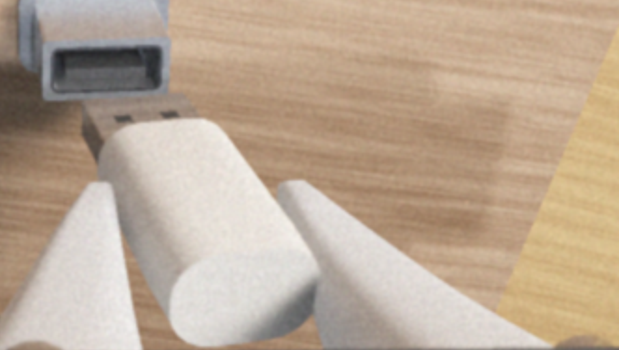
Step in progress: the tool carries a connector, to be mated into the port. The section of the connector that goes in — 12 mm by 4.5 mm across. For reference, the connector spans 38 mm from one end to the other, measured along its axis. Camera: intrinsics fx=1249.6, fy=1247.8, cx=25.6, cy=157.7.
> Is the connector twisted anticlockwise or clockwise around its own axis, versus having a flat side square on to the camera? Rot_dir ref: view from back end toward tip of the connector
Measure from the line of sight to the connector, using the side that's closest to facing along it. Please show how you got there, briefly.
Across its tip, its midline runs from (81, 118) to (183, 109)
Square to the camera, that would run from (87, 141) to (177, 85)
So it's rolled about 30° clockwise
=> clockwise
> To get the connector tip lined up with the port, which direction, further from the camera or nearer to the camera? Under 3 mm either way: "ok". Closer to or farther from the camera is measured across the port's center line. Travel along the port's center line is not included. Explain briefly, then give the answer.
Tip at (132, 113), port at (106, 69)
Gap along the axis ≈ 9.0 mm
Pushed straight in, it lands at (121, 81)
Its miss has a component of 16.2 px further from the camera
Scale that way ≈ 7.54 px/mm
Offset = 16.2 / 7.54 = 2.1 mm
=> ok
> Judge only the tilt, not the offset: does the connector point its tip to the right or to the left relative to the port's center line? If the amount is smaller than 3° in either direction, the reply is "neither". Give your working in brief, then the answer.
Tip at (132, 113)
30 mm back along its center line: (215, 248)
If it were straight, that would be at (179, 252)
The difference has a component of 35.7 px to the right
At about 10.82 px/mm, that's 35.7 / 10.82 = 3.3 mm
Its back end leans asin(3.3 / 30) = 6° that way, so its tip points to the left
=> left
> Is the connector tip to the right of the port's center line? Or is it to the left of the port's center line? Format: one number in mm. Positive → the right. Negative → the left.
1.2
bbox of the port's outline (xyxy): [53, 47, 160, 90]
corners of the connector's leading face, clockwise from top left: (81, 100), (184, 91), (182, 126), (80, 135)
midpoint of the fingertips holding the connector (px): (194, 197)
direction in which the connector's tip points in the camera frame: [-0.18, -0.45, 0.87]
